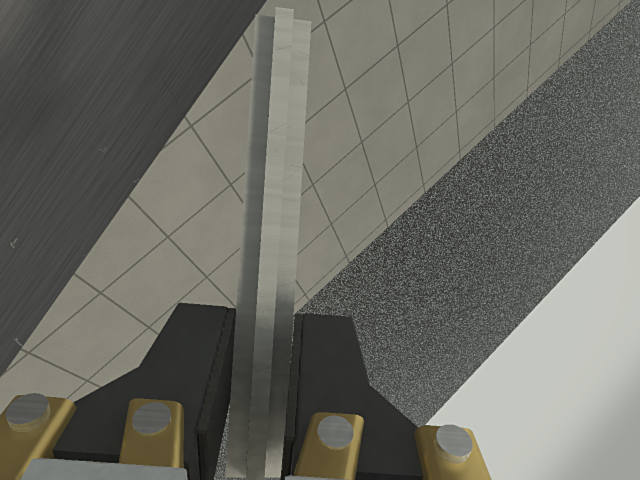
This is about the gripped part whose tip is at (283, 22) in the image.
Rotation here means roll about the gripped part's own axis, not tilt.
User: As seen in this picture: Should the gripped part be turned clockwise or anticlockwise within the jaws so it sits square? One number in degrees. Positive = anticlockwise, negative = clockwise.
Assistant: 5
